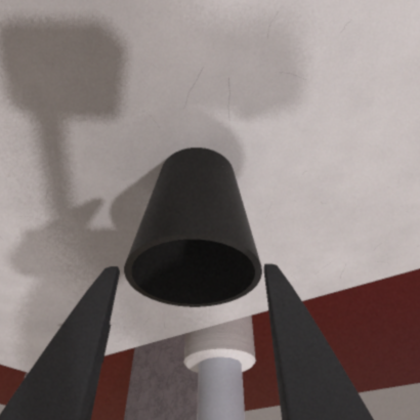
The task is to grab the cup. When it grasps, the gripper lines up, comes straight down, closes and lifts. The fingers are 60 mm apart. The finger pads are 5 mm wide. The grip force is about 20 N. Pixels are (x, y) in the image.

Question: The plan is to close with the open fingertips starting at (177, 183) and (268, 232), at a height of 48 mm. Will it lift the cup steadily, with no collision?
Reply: No.
